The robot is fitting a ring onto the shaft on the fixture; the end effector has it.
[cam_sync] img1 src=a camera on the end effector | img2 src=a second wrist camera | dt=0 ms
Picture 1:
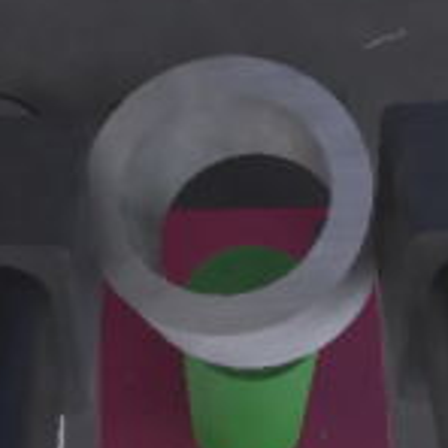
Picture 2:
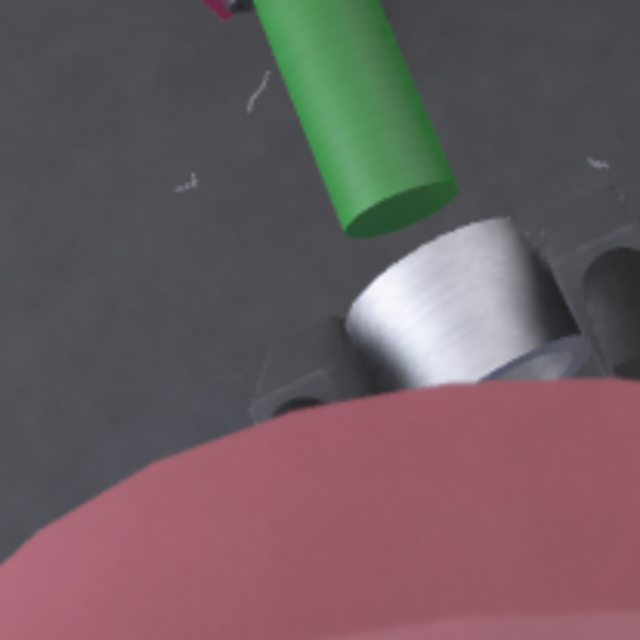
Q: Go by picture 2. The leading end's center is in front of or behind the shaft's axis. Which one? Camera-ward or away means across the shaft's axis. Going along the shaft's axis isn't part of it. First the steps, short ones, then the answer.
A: Picture 2: leading end at (435, 279), shaft at (402, 211)
Picture 1: leading end at (252, 241), shaft at (251, 312)
Let g be the gap along the axis, d the offset away from picture 2's camera, and s the offset to the right in picture 2
s ≈ 0.5 mm
In picture 2 it looks 9.2 mm out along the axis: 0.96 g + 0.28 d = 9.2
In picture 1 it looks 6.8 mm out along the axis: 0.3 g + 0.95 d + 0.05 s = 6.8
Solving: g = 8.3 mm, d = 4.5 mm
So: Behind
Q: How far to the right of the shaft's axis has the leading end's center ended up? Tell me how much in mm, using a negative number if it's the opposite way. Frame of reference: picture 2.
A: +0.5
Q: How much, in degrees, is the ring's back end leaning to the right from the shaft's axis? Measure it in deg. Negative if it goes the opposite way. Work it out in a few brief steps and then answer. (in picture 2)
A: Leading end at (435, 279)
10 mm back along its center line: (476, 348)
If it were straight, that would be at (466, 355)
The difference has a component of 12.0 px to the right
At about 8.47 px/mm, that's 12.0 / 8.47 = 1.4 mm
Its back end leans asin(1.4 / 10) = 8° that way, so its leading end points to the left
So: +8
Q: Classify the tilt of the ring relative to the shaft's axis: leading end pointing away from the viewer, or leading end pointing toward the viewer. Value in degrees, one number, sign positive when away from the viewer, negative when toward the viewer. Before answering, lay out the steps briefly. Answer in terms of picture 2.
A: If it were straight, the ring would be seen about 77° from end-on
It's seen about 70° from end-on
Its back end leans 77 - 70 = 7° toward the viewer, so its leading end points away from the viewer
So: +7
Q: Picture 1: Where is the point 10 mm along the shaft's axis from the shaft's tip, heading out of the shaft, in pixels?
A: (253, 279)
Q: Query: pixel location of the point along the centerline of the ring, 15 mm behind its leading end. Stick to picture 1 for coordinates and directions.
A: (227, 197)
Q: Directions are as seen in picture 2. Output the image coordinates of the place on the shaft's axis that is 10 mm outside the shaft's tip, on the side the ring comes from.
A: (433, 287)
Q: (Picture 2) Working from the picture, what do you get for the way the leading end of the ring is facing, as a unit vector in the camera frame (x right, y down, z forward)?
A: [-0.49, -0.82, 0.29]
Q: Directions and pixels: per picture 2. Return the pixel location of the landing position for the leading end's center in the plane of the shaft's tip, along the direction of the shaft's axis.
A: (410, 218)
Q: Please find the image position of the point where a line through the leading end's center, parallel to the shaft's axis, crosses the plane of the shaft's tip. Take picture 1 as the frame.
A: (250, 270)
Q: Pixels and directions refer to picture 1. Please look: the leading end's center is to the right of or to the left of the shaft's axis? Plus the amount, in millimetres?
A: Left, 0.3 mm
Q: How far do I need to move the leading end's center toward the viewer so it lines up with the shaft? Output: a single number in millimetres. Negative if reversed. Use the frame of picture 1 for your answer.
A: +4.5
